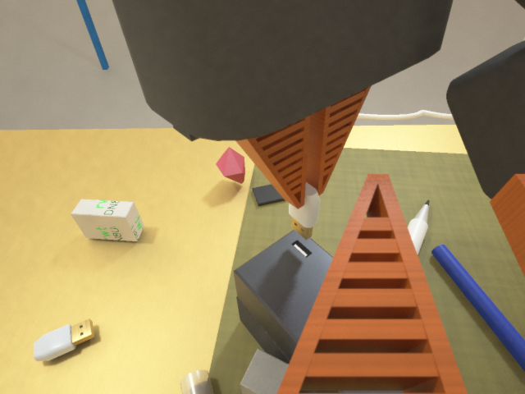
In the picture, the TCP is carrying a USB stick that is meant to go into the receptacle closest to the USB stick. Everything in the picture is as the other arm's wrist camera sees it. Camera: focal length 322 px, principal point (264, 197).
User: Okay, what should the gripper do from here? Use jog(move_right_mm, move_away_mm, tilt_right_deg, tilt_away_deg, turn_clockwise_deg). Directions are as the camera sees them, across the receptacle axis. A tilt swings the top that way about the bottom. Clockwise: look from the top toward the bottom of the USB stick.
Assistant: jog(1.1, -3.7, 0, 0, 0)
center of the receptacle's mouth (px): (301, 248)
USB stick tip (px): (301, 231)
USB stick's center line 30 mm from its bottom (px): (305, 192)
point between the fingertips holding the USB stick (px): (304, 196)
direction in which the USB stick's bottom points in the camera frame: [0.02, 0.71, 0.70]
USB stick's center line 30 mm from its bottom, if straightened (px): (305, 192)
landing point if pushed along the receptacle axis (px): (300, 243)
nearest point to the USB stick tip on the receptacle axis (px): (302, 237)
